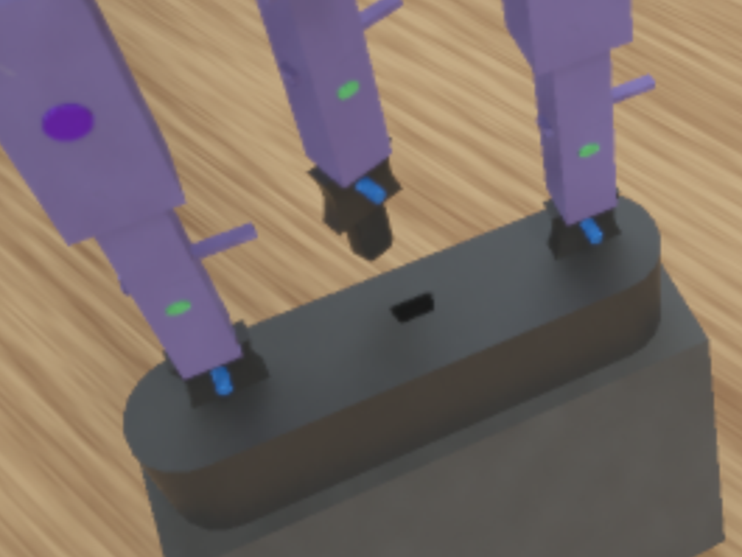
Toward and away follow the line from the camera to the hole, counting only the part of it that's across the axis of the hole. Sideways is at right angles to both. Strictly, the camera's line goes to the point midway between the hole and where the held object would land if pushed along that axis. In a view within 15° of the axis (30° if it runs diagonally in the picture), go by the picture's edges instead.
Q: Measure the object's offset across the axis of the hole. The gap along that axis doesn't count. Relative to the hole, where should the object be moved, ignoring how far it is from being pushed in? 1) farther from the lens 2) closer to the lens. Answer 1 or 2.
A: 2
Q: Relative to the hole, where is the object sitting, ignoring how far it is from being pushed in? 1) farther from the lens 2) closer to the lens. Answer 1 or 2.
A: 1
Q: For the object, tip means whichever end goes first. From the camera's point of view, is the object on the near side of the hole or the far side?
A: The far side.
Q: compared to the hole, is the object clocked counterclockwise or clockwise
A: counterclockwise
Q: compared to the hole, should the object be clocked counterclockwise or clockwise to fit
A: clockwise
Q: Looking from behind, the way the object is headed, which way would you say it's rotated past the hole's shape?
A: Counterclockwise.
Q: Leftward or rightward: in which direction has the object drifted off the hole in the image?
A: Leftward
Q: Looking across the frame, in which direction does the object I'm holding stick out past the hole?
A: To the left.
